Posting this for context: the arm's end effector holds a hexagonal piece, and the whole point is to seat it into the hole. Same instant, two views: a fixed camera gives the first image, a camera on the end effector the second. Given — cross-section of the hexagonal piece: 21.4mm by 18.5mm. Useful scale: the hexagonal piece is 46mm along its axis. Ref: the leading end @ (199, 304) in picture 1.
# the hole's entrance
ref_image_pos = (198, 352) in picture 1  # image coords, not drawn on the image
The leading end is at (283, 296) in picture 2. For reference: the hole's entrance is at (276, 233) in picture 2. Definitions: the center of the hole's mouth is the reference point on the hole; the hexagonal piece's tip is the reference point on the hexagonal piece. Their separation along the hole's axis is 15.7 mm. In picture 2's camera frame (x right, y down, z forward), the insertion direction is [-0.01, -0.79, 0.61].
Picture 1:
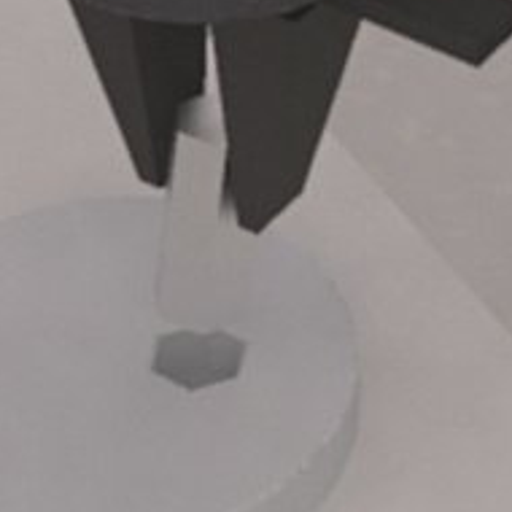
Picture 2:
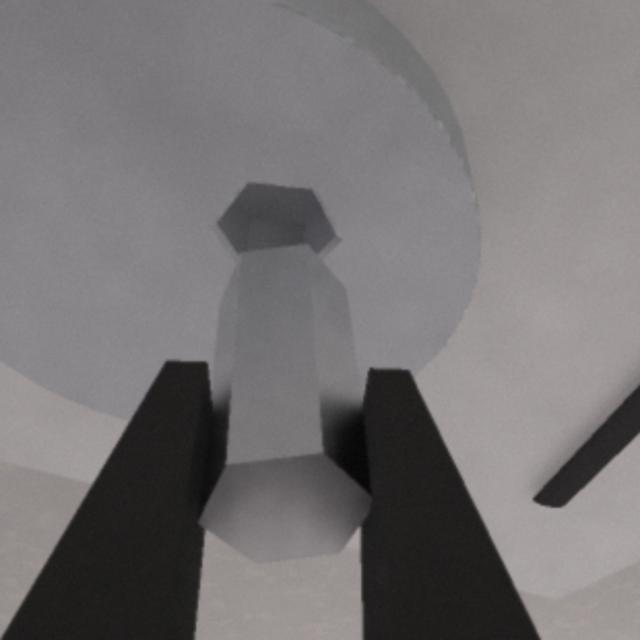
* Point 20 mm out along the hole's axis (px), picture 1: (192, 285)
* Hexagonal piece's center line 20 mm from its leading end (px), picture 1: (209, 226)
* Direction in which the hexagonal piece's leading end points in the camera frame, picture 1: [-0.13, 0.76, 0.64]
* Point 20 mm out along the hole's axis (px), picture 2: (270, 313)
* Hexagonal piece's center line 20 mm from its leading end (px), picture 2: (284, 372)
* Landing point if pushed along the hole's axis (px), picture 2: (286, 235)
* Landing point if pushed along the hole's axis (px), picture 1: (204, 357)
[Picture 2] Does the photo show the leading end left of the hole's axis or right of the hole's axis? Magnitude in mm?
2 mm right
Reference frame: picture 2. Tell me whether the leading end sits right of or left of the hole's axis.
Right
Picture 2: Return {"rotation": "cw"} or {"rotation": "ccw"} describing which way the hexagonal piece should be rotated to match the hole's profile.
{"rotation": "cw"}
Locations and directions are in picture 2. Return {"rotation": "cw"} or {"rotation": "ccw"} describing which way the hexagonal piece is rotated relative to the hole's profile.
{"rotation": "ccw"}
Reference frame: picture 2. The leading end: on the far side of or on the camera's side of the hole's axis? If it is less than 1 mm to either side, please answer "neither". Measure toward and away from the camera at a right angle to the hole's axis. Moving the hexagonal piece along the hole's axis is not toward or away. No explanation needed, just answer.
neither
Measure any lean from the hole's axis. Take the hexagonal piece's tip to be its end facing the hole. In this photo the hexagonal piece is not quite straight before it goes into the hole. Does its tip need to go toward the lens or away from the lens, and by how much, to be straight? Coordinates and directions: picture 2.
Toward the lens, 12°
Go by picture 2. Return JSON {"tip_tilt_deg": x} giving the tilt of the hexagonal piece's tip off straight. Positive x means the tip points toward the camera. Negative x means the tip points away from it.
{"tip_tilt_deg": -12}
